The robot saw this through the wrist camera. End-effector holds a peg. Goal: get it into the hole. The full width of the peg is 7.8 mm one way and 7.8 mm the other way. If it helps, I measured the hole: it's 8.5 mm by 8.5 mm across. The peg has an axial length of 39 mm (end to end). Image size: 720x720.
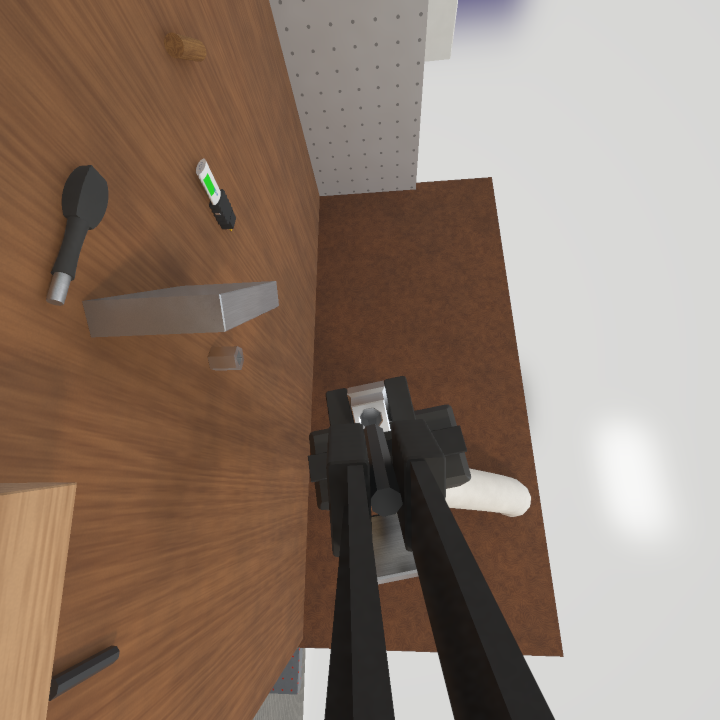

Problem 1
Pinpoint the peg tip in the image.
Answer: [372, 434]

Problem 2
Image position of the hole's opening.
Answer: [370, 419]

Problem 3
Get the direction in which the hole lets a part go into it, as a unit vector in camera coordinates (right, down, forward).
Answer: [0.00, -0.22, 0.98]

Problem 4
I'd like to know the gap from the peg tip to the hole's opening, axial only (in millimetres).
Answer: 20.5 mm

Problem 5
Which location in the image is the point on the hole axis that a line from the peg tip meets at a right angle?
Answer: [372, 440]

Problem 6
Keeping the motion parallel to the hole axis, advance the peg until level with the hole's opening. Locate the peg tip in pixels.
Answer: [370, 414]

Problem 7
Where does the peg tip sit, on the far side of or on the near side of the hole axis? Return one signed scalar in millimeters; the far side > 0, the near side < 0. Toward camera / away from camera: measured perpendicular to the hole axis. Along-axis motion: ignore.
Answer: -2.1

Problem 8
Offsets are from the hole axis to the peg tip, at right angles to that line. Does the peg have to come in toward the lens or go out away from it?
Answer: out

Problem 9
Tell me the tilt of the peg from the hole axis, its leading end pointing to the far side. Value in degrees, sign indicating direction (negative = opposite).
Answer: -1

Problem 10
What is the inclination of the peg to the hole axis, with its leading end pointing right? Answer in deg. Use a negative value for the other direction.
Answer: -3

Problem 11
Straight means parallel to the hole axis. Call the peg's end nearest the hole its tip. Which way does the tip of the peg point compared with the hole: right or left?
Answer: Left

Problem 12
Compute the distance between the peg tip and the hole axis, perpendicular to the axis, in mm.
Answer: 2.1 mm
